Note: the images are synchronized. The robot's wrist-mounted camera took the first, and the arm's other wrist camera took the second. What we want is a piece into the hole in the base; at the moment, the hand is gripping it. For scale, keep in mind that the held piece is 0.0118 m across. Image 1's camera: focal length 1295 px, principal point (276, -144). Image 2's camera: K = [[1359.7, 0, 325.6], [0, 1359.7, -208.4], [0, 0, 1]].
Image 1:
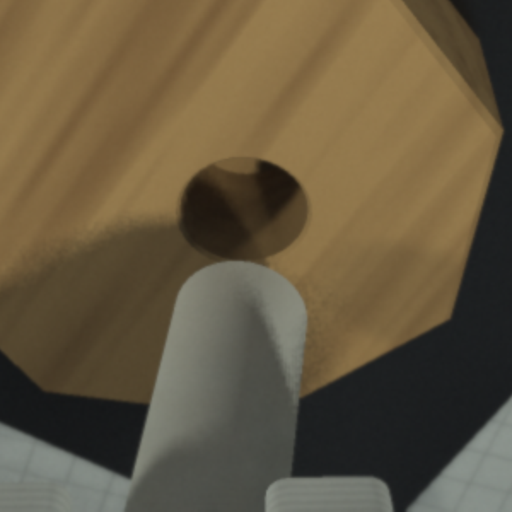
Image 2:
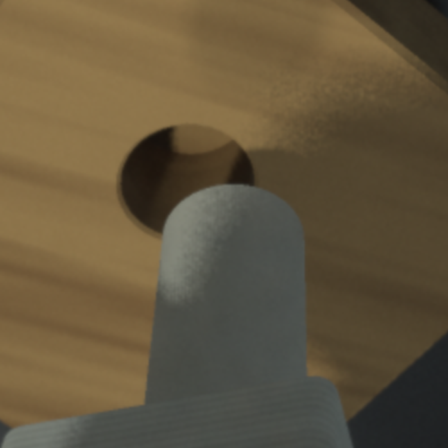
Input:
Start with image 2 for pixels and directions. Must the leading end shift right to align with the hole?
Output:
no

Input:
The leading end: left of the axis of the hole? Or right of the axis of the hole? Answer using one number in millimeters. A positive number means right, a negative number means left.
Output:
4

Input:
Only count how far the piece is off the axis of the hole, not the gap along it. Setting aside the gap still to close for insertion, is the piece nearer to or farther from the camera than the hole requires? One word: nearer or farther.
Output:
nearer

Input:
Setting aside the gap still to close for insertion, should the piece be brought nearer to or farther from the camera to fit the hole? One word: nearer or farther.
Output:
farther

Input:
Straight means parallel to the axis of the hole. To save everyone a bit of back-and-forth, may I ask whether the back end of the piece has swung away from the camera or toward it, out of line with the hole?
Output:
Away

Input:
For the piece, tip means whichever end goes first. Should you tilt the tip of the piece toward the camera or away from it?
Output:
away
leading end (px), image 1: (240, 316)
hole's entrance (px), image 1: (243, 212)
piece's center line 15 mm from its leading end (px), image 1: (217, 446)
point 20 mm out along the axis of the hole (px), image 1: (238, 376)
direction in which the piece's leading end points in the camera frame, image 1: [0.09, -0.35, 0.93]
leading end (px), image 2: (233, 239)
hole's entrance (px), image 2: (187, 184)
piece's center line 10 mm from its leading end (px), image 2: (229, 333)
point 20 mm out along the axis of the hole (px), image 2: (180, 342)
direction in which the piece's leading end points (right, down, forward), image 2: [-0.03, -0.42, 0.91]
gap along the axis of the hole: 9 mm
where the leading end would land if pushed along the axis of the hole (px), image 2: (233, 176)
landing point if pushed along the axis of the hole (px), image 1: (243, 247)
